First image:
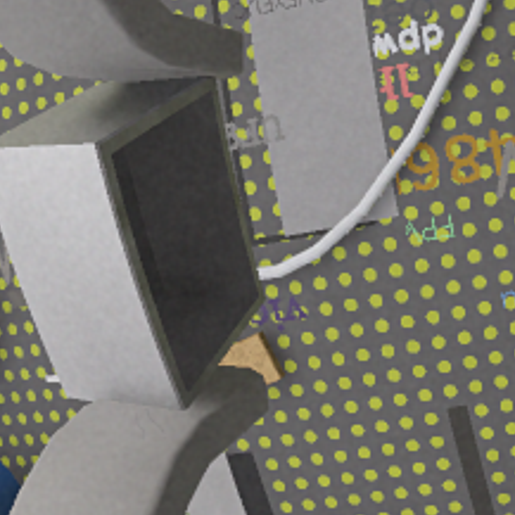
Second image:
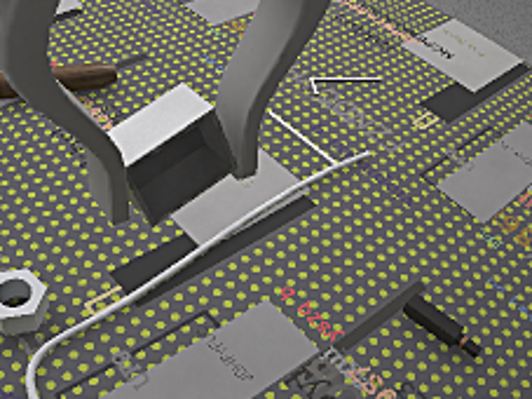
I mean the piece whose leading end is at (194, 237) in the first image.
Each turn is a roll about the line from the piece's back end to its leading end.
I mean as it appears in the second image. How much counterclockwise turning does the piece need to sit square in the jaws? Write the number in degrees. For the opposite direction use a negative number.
-19.4
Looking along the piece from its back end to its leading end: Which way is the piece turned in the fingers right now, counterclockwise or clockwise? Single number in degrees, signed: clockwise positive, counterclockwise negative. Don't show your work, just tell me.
19.4
